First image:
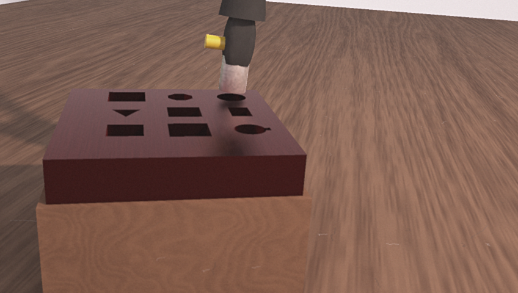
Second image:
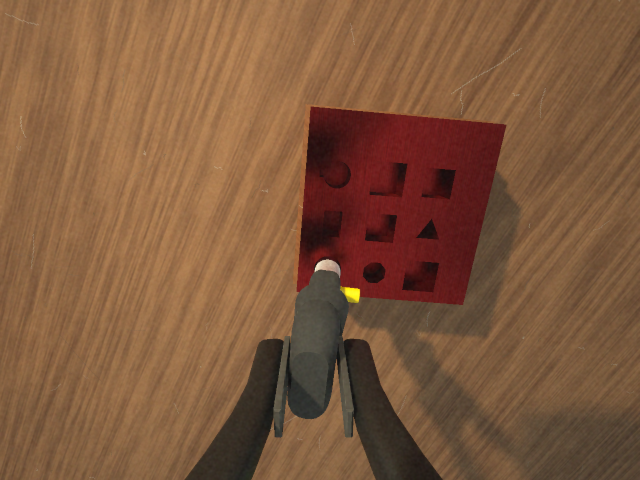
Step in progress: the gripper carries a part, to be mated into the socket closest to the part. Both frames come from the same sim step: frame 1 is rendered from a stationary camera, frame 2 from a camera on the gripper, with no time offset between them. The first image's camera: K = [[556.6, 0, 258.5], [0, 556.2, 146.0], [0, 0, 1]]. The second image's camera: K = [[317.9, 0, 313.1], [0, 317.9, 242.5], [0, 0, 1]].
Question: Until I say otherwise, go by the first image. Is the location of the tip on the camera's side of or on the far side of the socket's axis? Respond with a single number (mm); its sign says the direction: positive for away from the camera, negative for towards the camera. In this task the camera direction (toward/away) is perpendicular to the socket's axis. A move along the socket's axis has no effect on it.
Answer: -0.2
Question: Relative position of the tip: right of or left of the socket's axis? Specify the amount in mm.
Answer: 0.1 mm right
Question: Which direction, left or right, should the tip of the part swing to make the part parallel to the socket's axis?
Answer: right
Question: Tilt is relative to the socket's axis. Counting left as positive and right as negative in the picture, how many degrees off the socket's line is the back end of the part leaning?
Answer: -5°
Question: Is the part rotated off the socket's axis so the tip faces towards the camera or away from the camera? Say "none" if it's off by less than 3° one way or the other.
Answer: towards
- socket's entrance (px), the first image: (231, 97)
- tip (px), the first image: (231, 91)
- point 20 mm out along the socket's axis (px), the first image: (233, 50)
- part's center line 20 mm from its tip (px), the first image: (238, 44)
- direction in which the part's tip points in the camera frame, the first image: [-0.15, 0.96, 0.25]
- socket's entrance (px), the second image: (327, 269)
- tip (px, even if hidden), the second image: (327, 270)
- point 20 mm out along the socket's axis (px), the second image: (329, 287)
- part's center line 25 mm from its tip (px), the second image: (323, 298)
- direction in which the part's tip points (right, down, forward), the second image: [0.11, -0.34, 0.93]
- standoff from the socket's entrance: 2.8 mm
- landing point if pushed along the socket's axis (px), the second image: (327, 268)
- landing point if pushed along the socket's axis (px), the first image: (231, 97)
